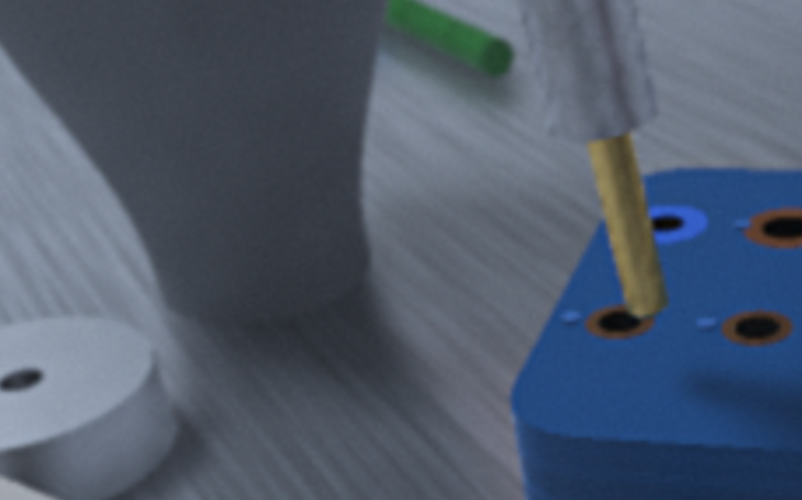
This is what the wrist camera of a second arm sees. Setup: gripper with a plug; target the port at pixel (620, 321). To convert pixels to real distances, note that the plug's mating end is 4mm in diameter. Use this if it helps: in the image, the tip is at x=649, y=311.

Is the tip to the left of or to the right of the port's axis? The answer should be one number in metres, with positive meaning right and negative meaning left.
0.003
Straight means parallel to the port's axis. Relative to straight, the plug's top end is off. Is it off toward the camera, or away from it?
away
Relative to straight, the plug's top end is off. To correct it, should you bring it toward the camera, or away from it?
toward
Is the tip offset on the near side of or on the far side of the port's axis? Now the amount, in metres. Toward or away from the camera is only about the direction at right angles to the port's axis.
near side, 0.011 m
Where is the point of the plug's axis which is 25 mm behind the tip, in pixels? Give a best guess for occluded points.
x=585, y=39
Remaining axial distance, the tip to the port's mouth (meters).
0.007 m
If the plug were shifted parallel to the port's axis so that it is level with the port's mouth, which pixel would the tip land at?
x=654, y=373
